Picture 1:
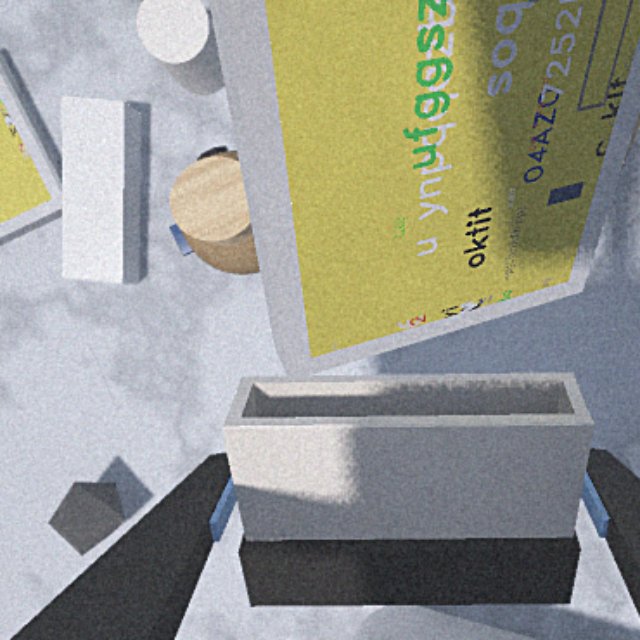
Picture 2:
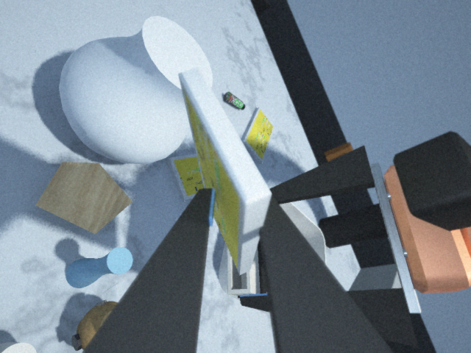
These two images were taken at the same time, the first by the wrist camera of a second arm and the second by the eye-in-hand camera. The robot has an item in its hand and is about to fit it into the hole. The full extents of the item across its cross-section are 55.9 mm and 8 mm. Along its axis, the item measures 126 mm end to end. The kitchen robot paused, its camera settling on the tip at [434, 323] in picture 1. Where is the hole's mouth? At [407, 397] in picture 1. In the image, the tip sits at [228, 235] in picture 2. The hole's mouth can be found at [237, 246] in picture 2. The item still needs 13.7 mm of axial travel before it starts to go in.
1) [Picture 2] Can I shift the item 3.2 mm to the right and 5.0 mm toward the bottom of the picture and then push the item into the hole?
Not yet. Swing the item's back end 17.3° to the left and 2.5° toward the bottom of the picture, pivoting on its tip. Twist it 23.8° clockwise, as seen from its back end. Then make that move, and guide it straight in.

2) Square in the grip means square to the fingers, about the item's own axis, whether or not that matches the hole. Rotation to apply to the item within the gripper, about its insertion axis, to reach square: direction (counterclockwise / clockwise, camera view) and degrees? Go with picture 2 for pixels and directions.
clockwise, 23.8°

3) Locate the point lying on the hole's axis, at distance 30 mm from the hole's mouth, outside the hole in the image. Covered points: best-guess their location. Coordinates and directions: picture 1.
[405, 240]

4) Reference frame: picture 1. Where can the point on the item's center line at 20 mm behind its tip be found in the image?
[442, 229]

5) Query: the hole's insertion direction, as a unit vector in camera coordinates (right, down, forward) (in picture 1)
[0.02, 0.82, 0.58]

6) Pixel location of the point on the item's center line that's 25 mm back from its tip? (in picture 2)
[227, 224]

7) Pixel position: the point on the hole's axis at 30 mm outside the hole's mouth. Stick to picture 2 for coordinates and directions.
[224, 237]

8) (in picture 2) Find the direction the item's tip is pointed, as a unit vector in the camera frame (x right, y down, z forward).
[0.00, 0.47, 0.88]

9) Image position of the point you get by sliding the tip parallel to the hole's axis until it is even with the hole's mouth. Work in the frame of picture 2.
[233, 239]

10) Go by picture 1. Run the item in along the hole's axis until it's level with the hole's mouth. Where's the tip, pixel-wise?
[433, 388]
